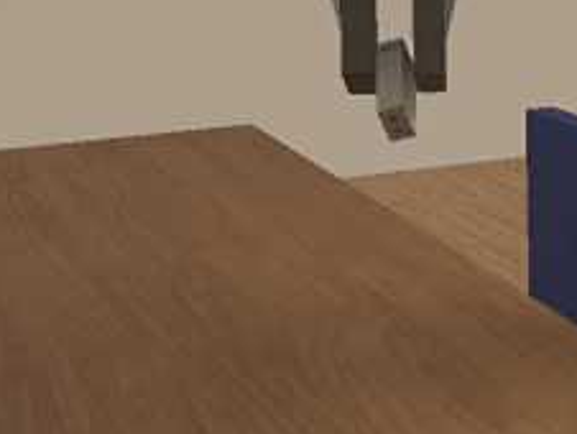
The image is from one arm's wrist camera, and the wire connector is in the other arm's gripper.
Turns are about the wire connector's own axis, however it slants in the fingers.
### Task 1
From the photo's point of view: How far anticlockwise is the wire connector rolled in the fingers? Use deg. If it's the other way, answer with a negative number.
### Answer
15
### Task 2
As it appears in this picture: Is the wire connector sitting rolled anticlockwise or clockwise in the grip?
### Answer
Anticlockwise
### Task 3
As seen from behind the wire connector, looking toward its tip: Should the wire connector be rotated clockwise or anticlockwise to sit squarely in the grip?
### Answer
Anticlockwise
